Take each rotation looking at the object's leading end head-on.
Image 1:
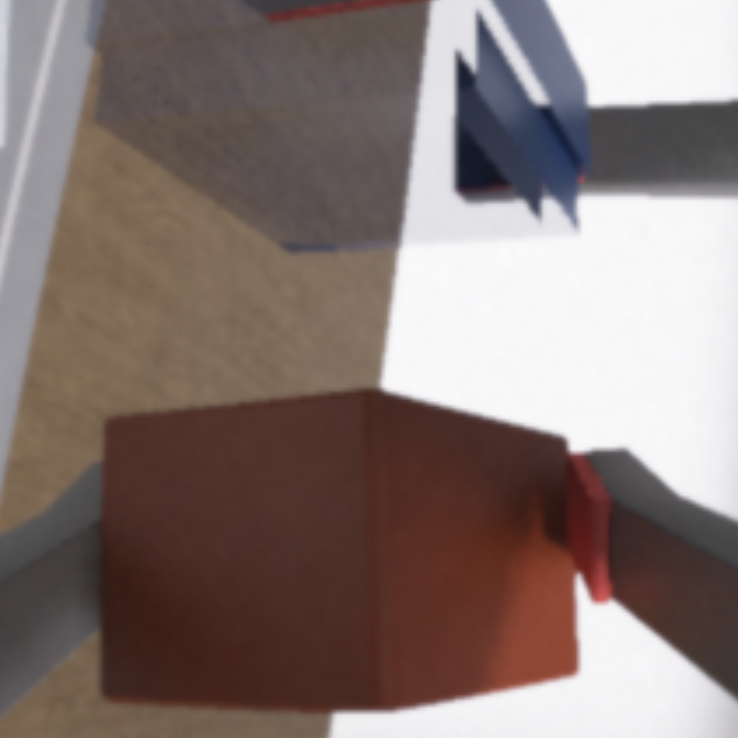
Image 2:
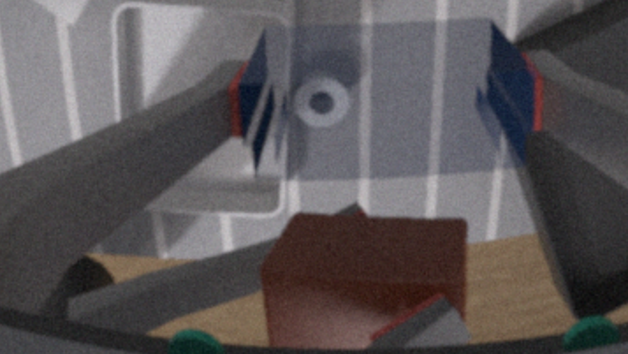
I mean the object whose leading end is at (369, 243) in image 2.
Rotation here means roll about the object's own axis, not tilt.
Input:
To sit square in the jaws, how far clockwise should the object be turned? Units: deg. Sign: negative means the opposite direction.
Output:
-30

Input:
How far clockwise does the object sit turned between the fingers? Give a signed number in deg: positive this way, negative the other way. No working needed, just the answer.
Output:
30
